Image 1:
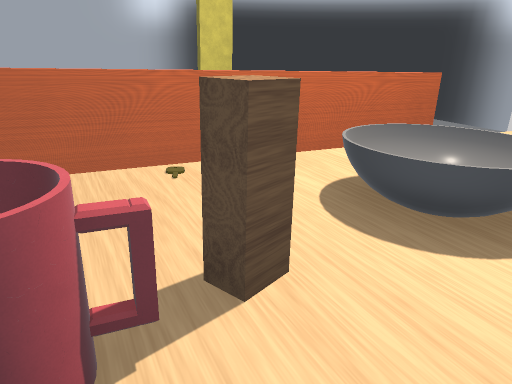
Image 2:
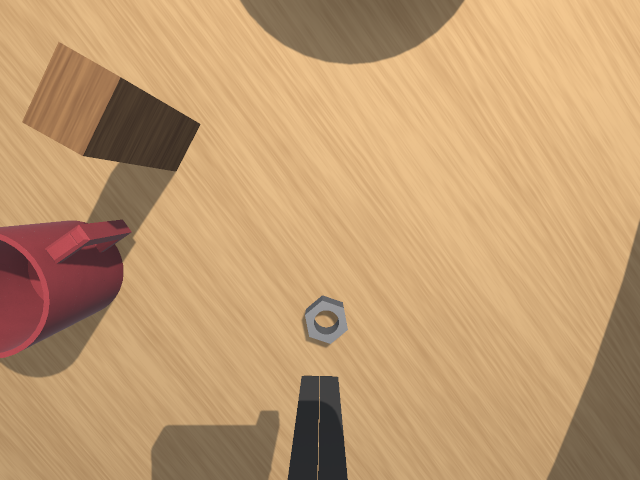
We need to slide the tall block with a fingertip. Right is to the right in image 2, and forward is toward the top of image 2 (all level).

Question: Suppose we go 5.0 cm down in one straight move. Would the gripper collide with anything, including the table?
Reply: No.
